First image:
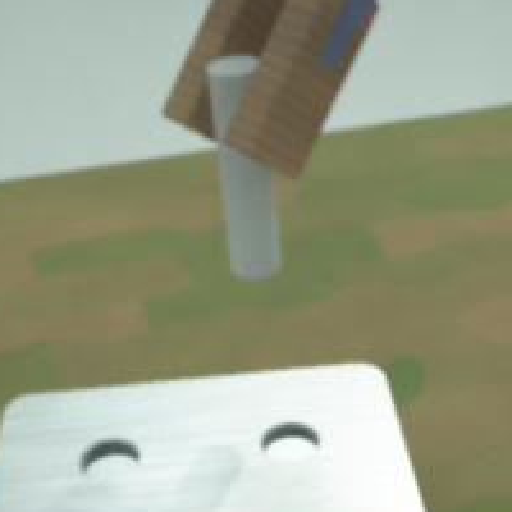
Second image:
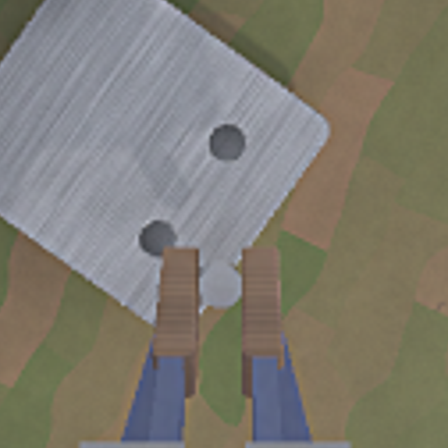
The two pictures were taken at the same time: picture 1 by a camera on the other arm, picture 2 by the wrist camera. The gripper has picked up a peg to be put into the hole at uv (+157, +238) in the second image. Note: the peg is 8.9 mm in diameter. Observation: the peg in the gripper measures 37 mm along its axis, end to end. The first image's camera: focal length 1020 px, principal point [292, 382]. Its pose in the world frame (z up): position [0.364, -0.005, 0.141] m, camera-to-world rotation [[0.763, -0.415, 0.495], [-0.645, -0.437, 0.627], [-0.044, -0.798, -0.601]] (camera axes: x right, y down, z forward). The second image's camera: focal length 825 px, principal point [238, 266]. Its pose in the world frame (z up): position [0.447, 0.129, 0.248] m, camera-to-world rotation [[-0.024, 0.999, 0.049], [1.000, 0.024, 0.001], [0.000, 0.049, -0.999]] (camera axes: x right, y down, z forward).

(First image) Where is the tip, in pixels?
[256, 266]
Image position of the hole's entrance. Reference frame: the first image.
[290, 440]
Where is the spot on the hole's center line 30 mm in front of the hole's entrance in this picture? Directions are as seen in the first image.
[282, 300]
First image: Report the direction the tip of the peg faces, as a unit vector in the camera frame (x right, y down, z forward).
[0.07, 0.80, 0.59]
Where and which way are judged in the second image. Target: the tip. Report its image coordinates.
[220, 277]
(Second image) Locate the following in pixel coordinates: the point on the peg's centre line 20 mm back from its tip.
[220, 281]
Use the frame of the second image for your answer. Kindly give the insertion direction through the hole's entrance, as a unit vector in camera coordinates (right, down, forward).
[0.00, -0.05, 1.00]
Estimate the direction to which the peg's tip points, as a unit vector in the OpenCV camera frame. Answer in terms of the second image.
[-0.02, -0.03, 1.00]
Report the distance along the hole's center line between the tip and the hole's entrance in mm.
25.2 mm
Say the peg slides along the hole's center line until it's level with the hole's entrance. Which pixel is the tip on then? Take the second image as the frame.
[222, 271]
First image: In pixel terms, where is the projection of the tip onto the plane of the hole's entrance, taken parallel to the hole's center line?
[264, 377]
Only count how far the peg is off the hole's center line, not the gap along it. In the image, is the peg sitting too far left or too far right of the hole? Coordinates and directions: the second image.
Right
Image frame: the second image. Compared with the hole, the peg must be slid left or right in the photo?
Left
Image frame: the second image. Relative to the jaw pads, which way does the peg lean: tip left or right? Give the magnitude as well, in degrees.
1 degree left
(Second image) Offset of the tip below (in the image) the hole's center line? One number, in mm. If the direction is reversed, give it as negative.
9.0
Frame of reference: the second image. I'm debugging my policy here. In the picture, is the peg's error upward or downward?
Downward
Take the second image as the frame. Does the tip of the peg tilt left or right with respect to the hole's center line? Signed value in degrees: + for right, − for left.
-1
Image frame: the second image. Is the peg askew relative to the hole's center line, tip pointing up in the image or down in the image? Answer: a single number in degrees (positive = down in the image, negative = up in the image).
1
